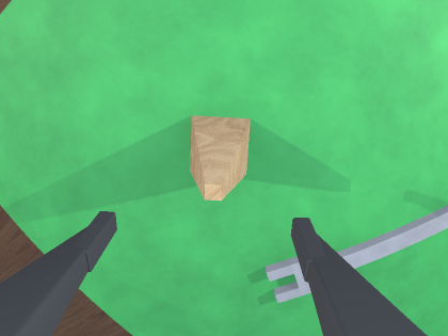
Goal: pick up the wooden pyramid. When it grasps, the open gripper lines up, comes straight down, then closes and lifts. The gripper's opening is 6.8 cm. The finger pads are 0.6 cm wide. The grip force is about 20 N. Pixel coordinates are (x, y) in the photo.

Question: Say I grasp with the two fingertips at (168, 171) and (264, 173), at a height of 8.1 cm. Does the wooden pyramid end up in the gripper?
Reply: Yes
